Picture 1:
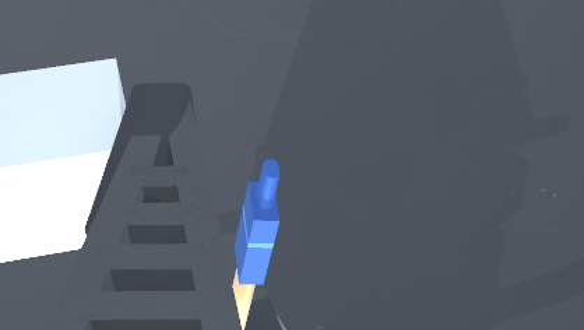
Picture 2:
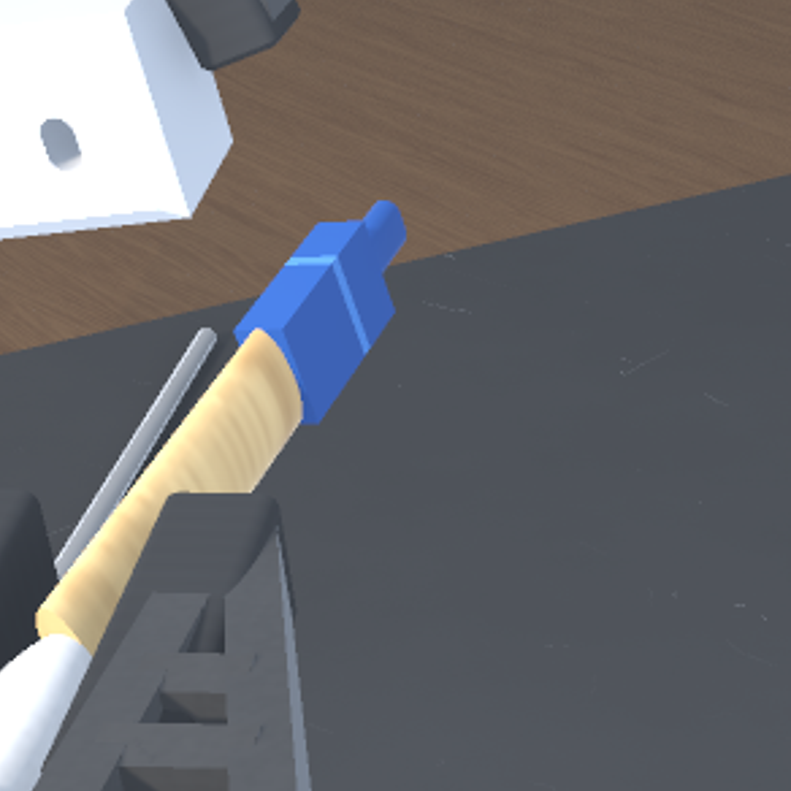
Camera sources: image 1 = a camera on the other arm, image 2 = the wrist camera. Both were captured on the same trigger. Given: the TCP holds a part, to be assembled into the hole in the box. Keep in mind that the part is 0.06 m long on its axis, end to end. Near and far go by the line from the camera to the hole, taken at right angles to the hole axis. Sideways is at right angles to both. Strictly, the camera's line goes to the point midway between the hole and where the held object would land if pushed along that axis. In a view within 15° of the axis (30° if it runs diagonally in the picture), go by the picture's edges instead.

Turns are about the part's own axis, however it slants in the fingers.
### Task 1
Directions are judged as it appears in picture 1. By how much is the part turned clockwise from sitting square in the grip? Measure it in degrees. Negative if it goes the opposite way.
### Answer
11.2

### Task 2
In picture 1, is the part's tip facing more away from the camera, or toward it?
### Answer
toward

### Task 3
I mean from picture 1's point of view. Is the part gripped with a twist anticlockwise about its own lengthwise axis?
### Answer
no

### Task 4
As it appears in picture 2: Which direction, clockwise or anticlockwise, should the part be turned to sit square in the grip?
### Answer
clockwise

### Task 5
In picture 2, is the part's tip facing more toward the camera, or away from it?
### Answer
away
